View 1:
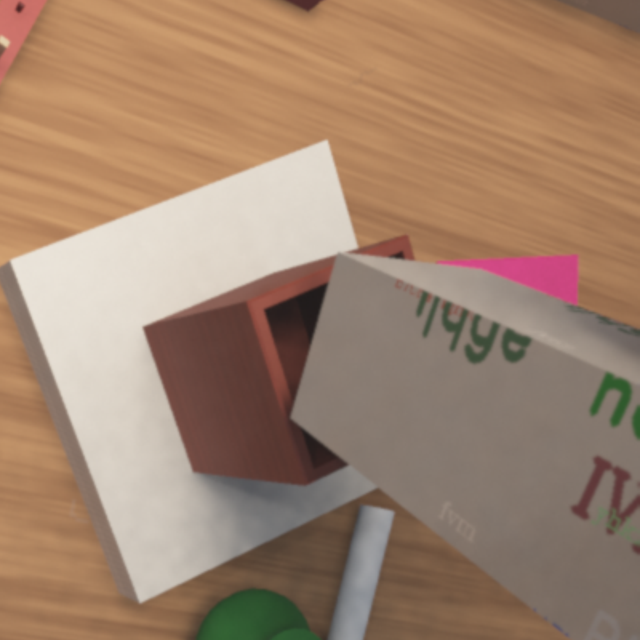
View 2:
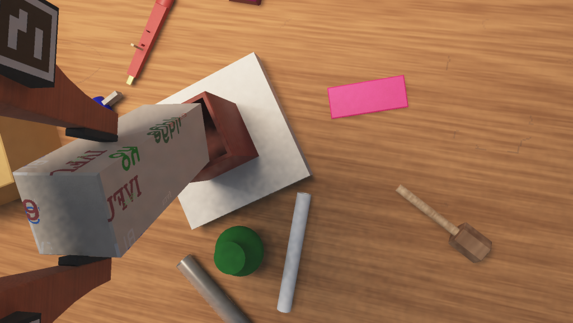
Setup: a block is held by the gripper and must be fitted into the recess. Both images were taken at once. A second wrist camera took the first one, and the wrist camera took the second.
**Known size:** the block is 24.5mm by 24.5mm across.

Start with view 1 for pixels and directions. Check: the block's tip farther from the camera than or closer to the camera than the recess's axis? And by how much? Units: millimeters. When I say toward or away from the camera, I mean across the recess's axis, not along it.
1.0 mm closer
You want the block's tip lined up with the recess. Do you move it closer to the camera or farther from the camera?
farther
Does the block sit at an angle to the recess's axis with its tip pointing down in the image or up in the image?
up
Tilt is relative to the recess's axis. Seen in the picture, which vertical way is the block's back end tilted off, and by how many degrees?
Down, 21°
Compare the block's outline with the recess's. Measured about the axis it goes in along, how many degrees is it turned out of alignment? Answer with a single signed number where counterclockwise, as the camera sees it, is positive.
-25 degrees
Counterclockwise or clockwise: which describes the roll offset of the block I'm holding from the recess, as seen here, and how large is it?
Clockwise, 25°.
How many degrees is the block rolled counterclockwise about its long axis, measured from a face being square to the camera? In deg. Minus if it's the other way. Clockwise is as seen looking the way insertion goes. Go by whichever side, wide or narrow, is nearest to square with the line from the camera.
19
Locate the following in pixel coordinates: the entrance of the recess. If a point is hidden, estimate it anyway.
(358, 360)
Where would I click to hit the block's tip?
(382, 343)
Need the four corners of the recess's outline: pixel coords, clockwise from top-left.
(263, 309), (402, 250), (445, 407), (313, 469)
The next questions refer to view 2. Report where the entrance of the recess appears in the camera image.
(188, 138)
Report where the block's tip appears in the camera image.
(177, 132)
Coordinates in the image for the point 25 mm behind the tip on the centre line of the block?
(148, 154)
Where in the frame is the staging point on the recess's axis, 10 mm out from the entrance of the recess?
(177, 137)
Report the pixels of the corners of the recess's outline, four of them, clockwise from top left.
(151, 124), (202, 97), (227, 153), (174, 178)
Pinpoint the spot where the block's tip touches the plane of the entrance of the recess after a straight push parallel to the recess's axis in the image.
(185, 133)
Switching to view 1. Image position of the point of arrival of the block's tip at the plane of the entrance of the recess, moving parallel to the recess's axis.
(352, 347)
